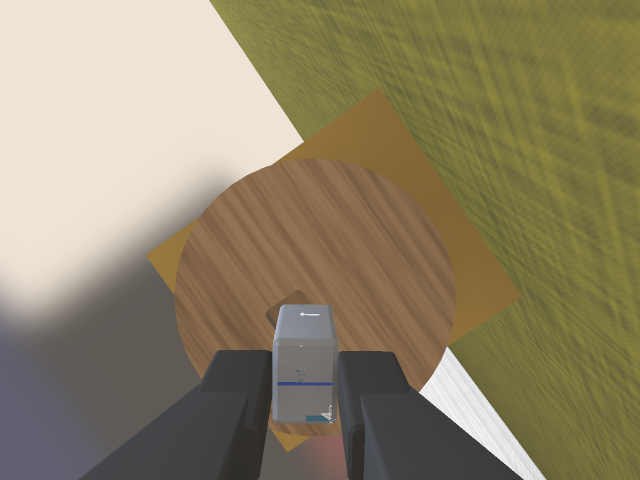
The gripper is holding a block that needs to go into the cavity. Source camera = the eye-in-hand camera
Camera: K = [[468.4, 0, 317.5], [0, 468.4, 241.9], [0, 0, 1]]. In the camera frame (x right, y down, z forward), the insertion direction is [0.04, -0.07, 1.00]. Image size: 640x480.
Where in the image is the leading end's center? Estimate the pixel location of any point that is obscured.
(305, 338)
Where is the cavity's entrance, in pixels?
(299, 325)
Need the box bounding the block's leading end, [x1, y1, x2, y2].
[284, 307, 327, 368]
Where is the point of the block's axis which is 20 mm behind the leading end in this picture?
(305, 377)
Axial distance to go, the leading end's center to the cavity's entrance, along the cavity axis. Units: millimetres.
Unclear when looking along the axis: probably 21 to 34 mm. A side view would help.
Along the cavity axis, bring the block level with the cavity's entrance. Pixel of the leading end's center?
(310, 314)
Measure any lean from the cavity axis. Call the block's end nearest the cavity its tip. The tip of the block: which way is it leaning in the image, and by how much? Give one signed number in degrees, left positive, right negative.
3°
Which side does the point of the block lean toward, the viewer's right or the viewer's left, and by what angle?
The viewer's left, 3°
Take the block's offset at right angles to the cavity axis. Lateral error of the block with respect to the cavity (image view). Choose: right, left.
Right
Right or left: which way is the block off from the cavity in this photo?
It's off to the right.
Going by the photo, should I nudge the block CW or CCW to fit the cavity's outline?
Nudge it 36° CCW.
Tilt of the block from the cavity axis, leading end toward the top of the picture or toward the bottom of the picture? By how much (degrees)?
Up, 4°
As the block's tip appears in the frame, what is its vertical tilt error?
Tip tilted up
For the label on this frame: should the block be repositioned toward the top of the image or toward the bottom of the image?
Bottom
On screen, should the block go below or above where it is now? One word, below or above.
below
